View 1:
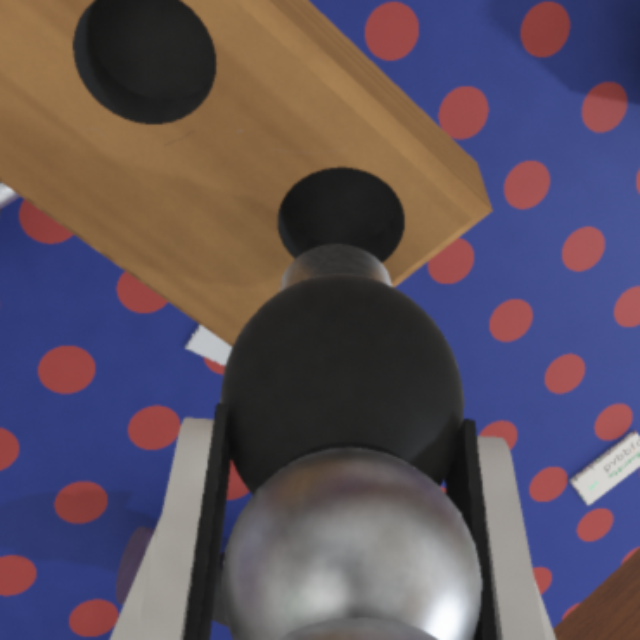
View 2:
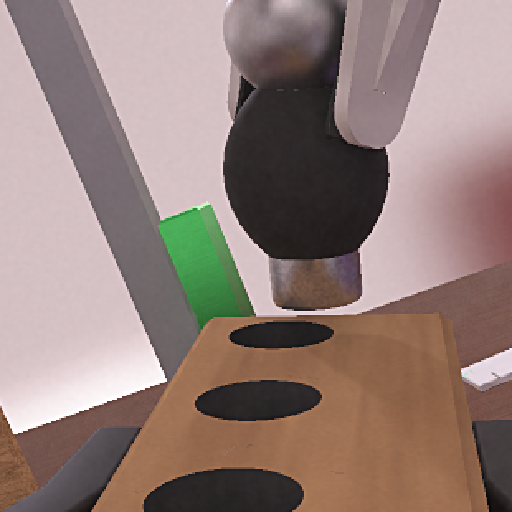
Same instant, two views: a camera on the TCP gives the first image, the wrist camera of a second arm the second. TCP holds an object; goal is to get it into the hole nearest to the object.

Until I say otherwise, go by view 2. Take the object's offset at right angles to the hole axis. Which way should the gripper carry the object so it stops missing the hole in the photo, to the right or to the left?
It should carry it to the left.

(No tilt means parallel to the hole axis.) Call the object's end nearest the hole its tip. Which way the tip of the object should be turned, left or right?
It should be turned to the left.

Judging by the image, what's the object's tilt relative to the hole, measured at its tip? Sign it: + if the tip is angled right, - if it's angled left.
3°

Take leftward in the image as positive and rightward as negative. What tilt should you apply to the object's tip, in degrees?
3°

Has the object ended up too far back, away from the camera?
Yes
